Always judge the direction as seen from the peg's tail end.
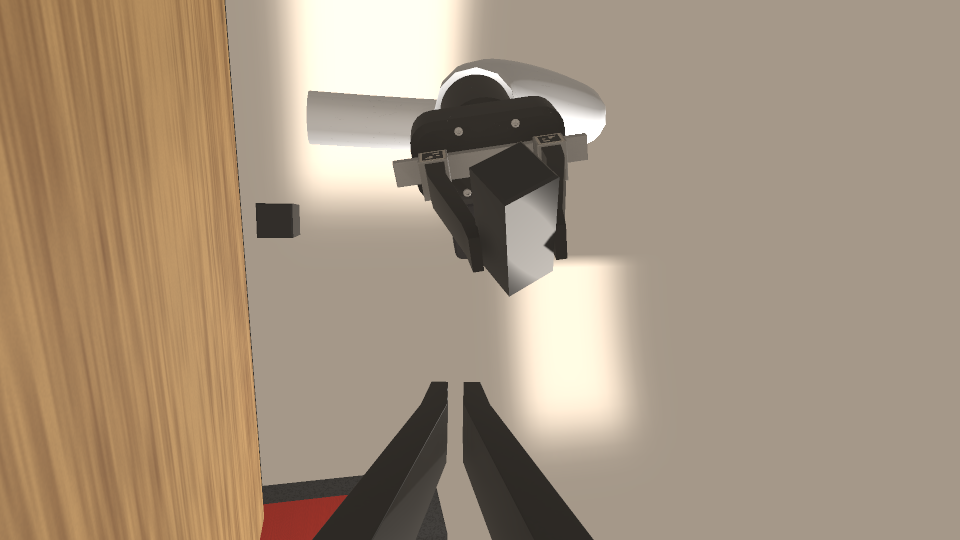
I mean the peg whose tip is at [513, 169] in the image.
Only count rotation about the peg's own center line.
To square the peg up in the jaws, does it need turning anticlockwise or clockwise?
anticlockwise
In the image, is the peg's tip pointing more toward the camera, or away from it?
toward
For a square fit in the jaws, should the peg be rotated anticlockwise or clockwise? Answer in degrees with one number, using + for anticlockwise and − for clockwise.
25
